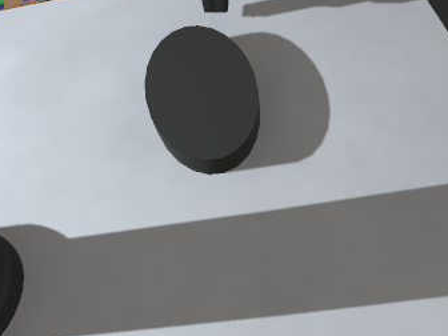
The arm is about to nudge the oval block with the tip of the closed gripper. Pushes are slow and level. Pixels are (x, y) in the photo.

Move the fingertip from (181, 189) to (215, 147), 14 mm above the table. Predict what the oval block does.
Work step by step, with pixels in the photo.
In the photo, it goes mostly up.
The center of mass is at (203, 94).
The push's line passes right of the center of mass.
Pushing up, right of the center of mass, turns it counterclockwise.
Answer: It slides, and turns counterclockwise by about 15° (seen from above).
